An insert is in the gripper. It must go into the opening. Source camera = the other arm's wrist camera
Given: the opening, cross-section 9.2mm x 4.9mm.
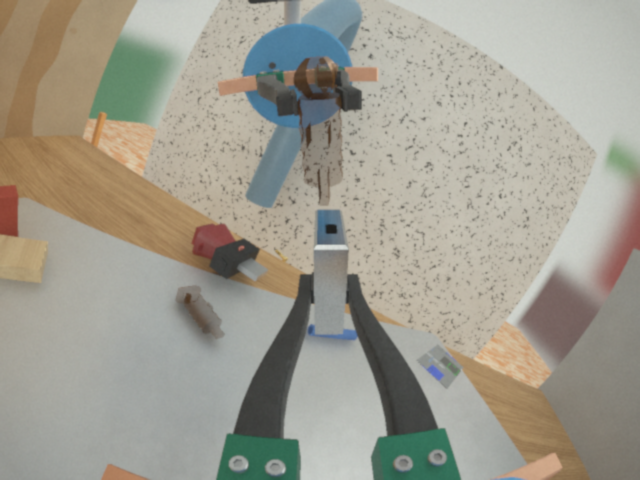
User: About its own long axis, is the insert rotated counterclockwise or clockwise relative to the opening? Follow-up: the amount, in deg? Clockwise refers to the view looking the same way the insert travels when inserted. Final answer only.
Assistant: 8° clockwise
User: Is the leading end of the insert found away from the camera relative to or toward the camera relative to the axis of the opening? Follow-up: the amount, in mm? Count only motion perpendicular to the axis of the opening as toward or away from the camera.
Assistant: 4 mm away
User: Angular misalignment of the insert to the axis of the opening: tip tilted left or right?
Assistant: Right
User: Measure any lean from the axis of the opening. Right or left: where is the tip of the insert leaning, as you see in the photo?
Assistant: right
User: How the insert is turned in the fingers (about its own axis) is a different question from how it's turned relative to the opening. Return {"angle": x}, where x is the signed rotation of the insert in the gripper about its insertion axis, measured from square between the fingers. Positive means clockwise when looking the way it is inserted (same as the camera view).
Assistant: {"angle": 16}
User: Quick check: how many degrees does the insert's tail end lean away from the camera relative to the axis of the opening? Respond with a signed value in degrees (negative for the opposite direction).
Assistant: -10
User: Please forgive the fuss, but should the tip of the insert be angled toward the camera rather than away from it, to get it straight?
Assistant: Yes
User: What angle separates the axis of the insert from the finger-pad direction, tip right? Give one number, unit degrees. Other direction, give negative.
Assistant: 0
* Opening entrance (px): (331, 228)
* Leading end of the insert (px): (325, 201)
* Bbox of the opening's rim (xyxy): [325, 224, 337, 234]
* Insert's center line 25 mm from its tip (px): (321, 143)
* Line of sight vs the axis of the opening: 64°
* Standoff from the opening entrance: 11 mm
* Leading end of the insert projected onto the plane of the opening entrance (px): (324, 225)
